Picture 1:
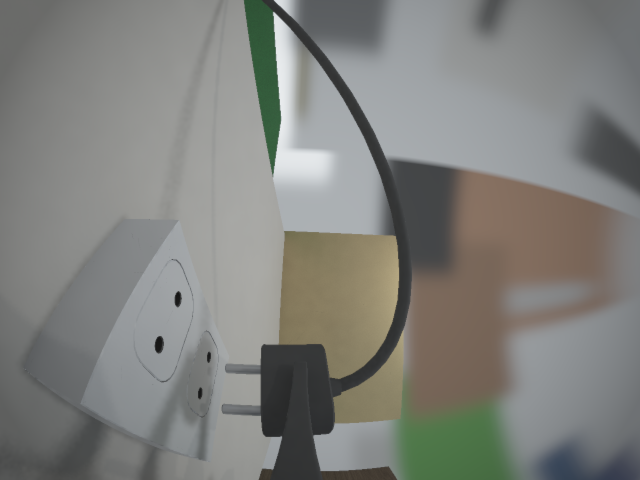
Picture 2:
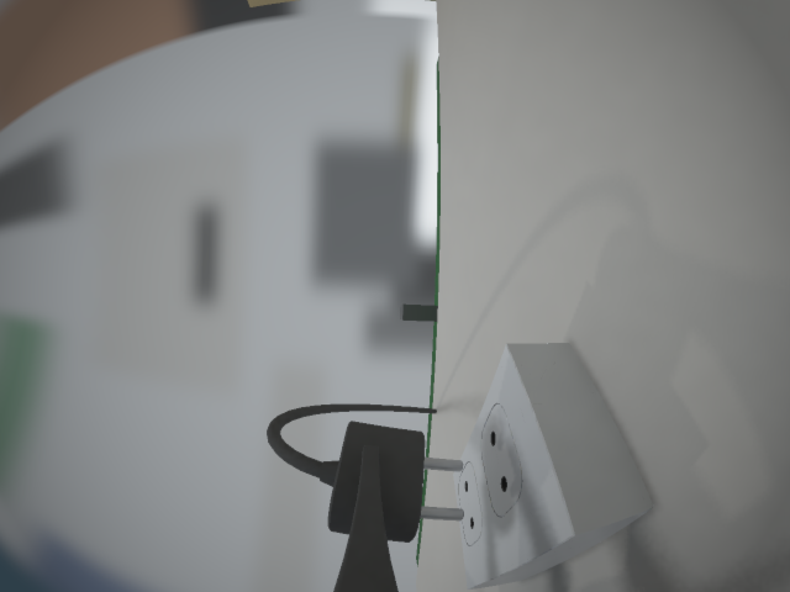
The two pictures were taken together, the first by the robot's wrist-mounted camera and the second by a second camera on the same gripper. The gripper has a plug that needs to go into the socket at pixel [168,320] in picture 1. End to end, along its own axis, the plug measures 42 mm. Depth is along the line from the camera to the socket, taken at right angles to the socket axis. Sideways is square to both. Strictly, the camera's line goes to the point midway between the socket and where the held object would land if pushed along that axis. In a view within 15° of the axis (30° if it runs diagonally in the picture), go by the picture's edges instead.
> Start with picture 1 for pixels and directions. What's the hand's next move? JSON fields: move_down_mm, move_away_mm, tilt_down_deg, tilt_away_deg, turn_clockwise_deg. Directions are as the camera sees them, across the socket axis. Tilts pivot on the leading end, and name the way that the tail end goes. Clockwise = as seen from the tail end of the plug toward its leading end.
{"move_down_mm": -21.5, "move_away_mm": -30.2, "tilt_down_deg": 4, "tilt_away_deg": -6, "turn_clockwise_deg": -2}
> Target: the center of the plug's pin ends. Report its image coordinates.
(223,387)
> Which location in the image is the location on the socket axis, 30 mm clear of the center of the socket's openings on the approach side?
(255,331)
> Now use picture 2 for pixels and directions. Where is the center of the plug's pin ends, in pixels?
(462,489)
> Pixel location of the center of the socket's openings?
(469,504)
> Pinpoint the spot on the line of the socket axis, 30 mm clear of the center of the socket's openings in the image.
(402,507)
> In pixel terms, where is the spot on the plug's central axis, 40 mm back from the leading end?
(345,475)
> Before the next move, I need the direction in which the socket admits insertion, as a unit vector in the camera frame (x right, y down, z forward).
[1.00, 0.04, 0.04]
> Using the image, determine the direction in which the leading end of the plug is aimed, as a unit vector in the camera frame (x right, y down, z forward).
[0.99, 0.16, -0.01]
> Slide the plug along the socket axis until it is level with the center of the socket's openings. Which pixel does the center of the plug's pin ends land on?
(496,486)
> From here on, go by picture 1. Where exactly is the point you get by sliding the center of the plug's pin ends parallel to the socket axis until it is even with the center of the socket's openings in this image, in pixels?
(196,383)
